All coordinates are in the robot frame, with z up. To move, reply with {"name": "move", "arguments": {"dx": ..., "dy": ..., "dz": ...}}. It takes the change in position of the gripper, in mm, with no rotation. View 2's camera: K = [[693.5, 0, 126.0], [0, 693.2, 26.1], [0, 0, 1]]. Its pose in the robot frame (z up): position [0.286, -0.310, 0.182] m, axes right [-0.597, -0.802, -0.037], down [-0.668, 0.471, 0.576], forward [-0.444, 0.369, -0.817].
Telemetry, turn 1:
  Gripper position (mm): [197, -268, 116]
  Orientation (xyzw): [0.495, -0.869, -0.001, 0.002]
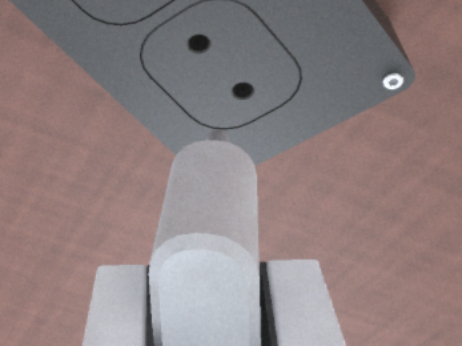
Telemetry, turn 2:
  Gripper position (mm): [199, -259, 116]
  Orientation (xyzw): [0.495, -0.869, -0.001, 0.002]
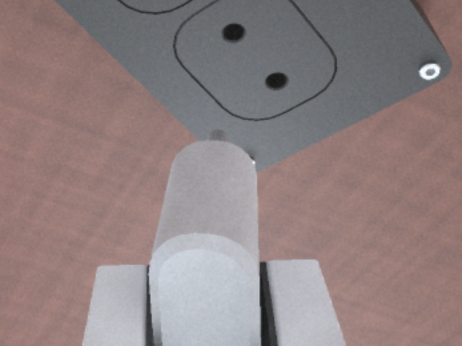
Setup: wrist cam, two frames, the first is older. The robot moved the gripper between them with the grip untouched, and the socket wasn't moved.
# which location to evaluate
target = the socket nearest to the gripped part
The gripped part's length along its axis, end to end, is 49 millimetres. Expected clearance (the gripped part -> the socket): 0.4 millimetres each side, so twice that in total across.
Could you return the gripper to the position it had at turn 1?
{"name": "move", "arguments": {"dx": -2, "dy": -9, "dz": 0}}
